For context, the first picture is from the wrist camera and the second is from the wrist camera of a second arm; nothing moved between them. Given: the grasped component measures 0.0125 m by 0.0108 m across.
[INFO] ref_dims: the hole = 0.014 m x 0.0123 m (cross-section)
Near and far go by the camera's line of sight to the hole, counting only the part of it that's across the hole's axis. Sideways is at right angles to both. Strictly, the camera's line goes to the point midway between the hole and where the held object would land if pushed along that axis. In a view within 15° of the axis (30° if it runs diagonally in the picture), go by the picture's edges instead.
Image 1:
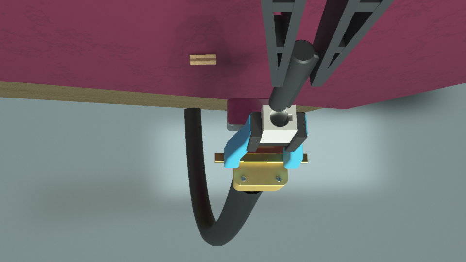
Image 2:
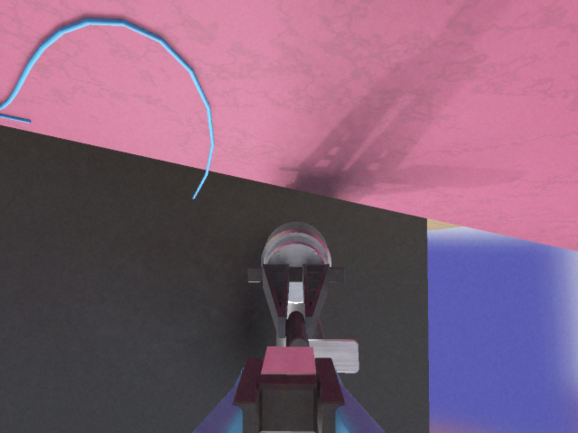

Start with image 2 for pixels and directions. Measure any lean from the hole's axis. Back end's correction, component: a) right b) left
a

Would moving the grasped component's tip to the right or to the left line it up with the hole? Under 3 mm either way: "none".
left

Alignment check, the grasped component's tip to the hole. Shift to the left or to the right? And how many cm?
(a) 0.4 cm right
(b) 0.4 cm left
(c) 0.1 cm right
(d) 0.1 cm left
b

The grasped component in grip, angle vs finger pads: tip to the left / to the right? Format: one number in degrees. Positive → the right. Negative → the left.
+2

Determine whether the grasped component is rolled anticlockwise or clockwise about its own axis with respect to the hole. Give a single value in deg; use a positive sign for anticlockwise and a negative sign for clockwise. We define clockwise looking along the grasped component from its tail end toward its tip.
-15
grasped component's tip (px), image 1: [277, 103]
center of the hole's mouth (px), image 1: [279, 117]
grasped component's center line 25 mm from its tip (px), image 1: [287, 83]
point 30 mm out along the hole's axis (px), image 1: [287, 98]
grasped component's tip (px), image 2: [299, 347]
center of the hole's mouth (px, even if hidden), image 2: [290, 365]
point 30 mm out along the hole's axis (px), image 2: [291, 342]
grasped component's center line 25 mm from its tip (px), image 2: [297, 332]
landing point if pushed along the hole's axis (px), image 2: [299, 365]
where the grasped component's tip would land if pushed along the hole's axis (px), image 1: [272, 117]
